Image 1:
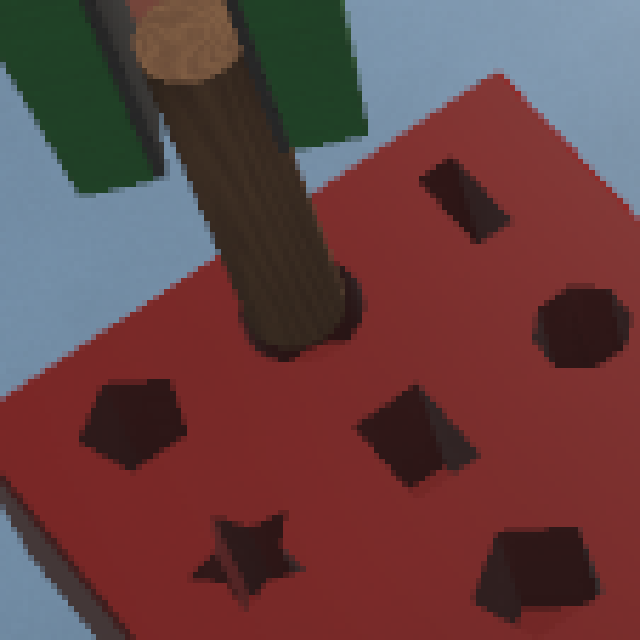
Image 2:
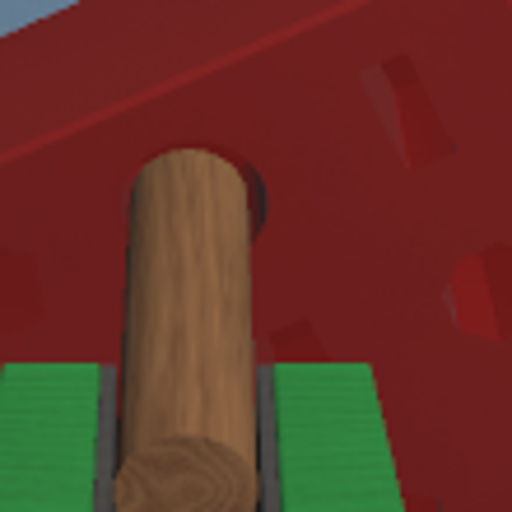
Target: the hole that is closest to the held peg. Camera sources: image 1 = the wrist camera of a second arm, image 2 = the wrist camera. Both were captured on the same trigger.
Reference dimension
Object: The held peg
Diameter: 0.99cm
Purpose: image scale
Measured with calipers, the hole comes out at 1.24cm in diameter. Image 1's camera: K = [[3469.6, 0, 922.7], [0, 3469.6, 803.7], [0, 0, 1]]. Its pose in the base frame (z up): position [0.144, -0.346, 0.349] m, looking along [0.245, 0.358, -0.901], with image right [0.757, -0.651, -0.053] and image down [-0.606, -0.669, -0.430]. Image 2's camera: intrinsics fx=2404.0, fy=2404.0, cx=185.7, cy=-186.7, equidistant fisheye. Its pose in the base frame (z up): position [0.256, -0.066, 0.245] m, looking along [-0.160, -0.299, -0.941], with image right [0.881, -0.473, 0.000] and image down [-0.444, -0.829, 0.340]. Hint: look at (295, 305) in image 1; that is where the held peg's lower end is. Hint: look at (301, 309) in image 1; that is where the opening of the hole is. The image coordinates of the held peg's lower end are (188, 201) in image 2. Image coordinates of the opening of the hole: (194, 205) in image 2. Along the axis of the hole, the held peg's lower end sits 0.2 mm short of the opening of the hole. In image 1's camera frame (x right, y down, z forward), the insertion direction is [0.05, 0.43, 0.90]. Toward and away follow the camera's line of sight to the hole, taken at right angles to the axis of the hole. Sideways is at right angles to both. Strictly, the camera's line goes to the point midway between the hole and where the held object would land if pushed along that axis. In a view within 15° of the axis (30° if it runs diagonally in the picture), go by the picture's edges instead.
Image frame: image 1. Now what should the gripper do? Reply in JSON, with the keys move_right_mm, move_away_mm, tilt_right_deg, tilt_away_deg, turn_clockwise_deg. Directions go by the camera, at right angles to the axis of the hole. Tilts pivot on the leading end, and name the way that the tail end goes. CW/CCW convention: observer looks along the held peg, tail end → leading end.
{"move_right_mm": 0.4, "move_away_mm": -0.6, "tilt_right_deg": 0, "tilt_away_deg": 0, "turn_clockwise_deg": 0}
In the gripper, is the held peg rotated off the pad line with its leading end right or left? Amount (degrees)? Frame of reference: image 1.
0°
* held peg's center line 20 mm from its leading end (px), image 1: (248, 184)
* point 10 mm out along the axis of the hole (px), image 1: (279, 250)
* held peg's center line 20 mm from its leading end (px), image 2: (187, 327)
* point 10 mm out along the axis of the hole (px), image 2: (194, 265)
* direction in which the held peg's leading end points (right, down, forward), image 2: [0.01, -0.34, 0.94]
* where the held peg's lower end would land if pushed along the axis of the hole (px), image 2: (188, 200)
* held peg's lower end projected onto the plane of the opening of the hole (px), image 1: (296, 306)
